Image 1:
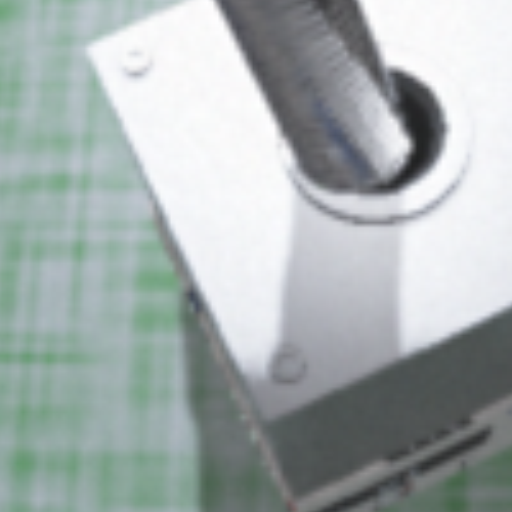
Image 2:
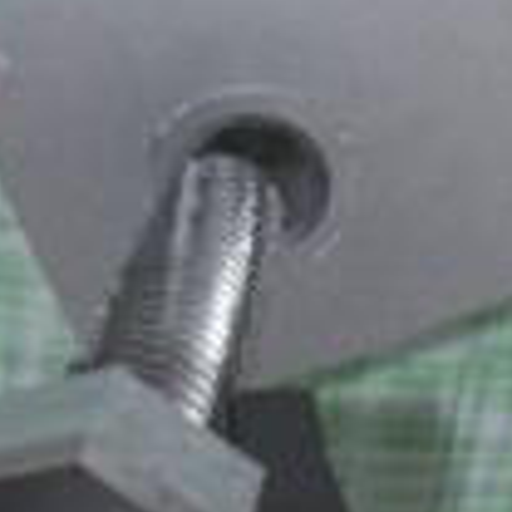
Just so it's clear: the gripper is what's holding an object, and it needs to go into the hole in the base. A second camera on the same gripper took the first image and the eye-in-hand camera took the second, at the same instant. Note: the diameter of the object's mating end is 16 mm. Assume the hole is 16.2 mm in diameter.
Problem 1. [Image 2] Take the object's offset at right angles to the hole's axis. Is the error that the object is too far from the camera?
Yes

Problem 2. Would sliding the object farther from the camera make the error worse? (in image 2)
Yes

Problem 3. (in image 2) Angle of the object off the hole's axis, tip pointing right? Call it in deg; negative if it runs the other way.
8.0

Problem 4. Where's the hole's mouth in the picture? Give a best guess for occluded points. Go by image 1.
(374, 128)

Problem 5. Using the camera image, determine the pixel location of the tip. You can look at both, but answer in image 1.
(349, 143)

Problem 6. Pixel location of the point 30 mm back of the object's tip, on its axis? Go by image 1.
(305, 33)

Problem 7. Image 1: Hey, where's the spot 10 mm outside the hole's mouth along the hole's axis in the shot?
(374, 94)

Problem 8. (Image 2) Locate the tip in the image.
(221, 209)

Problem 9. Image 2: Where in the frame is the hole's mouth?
(250, 188)

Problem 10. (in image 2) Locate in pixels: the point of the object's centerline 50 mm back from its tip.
(132, 425)

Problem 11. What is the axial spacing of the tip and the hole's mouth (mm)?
1 mm

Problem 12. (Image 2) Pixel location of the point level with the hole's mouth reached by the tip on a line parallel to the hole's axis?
(221, 206)

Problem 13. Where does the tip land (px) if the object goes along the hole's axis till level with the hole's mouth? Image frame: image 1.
(349, 147)
